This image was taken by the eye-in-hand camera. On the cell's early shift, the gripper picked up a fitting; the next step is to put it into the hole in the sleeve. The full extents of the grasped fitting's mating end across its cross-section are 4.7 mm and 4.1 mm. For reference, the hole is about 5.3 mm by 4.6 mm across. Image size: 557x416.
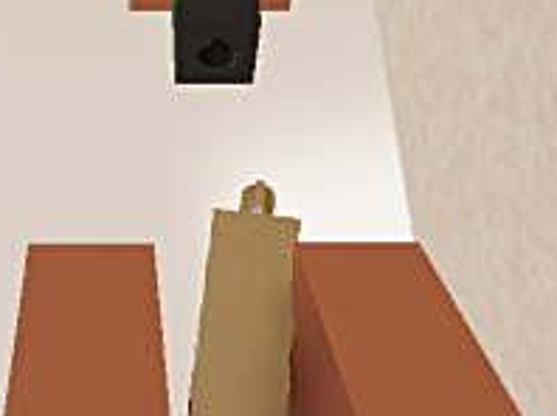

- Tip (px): (258, 194)
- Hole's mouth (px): (217, 56)
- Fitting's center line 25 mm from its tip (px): (240, 377)
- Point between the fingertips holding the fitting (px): (220, 342)
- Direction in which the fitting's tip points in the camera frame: [0.13, -0.77, 0.62]
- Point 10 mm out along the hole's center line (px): (221, 119)
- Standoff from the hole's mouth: 20.9 mm
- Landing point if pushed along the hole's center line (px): (247, 57)
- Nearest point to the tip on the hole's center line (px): (226, 193)
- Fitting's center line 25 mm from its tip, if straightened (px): (274, 388)
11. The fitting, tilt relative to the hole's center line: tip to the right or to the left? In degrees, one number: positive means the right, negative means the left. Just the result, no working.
8
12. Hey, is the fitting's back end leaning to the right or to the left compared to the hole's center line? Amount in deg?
Left, 8°
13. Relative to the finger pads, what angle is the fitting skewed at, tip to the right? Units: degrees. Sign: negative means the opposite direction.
9
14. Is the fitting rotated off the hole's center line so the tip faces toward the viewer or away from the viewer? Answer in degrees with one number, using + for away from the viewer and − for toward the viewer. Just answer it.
5
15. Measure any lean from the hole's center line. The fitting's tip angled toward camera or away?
away
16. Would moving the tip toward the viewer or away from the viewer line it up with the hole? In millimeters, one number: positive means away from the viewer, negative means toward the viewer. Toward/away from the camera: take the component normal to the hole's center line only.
-0.6
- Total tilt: 10°
